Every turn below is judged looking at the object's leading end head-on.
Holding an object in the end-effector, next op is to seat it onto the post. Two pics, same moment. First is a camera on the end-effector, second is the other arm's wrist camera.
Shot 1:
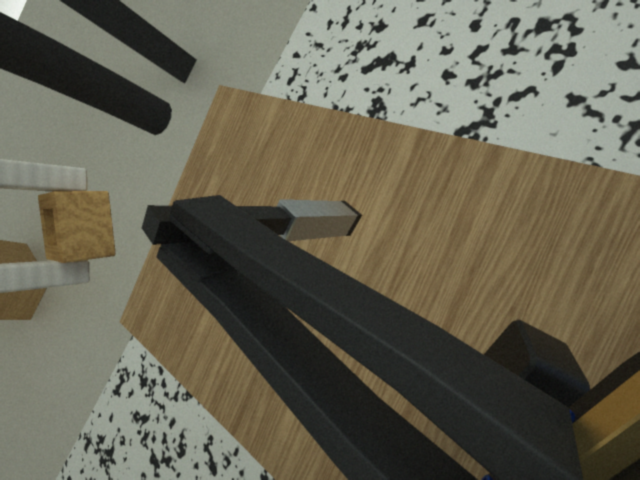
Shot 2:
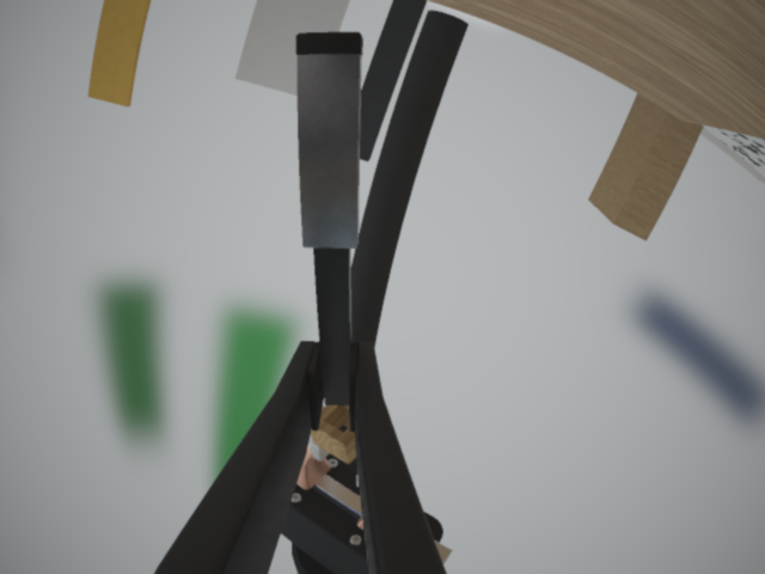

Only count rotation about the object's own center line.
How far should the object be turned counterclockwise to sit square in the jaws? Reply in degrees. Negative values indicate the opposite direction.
0
